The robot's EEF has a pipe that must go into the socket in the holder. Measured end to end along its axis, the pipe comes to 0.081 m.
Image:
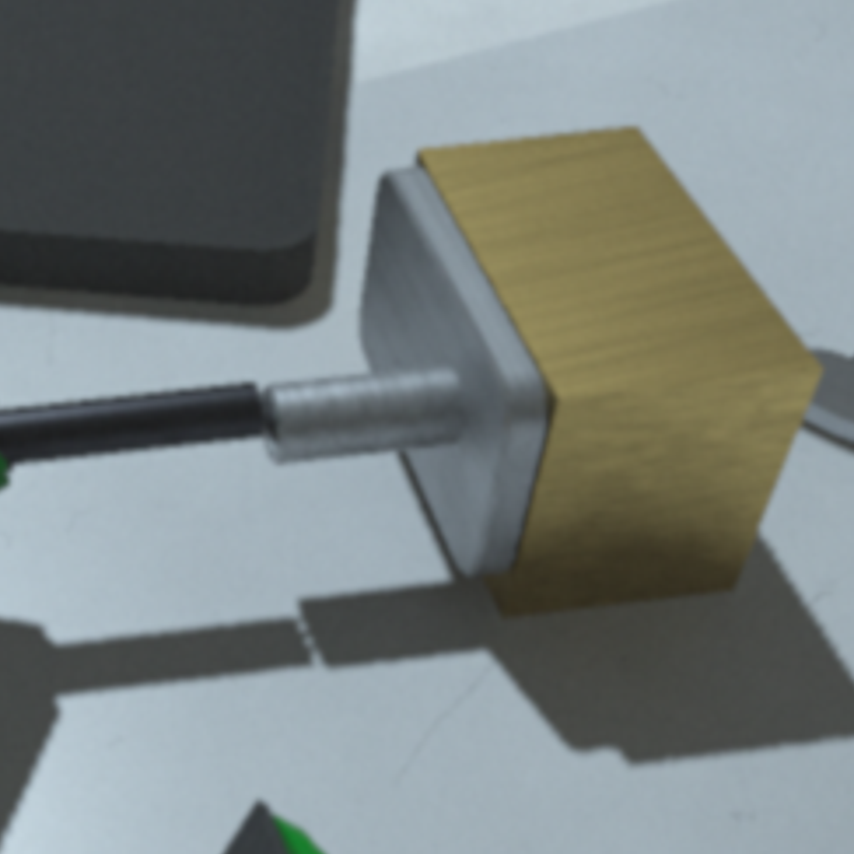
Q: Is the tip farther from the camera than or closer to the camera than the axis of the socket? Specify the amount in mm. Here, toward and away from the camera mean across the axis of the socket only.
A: Can't tell exactly from this view: somewhere between 8 mm closer and 2 mm farther. A closer look or another angle would help.
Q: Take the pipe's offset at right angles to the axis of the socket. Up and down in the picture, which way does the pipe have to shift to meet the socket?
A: Down
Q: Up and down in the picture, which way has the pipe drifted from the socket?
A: Up
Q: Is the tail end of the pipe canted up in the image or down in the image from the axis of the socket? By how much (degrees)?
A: 0°
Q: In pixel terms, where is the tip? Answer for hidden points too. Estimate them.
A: (256, 409)
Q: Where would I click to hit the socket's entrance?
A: (269, 425)
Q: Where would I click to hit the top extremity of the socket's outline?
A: (266, 396)
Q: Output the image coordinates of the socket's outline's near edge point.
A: (276, 424)
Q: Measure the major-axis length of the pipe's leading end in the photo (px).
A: 58 px
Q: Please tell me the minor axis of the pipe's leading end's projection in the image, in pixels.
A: 12 px
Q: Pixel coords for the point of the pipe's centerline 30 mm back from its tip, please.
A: (47, 432)
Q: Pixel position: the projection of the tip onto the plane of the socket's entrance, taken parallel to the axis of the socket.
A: (269, 408)
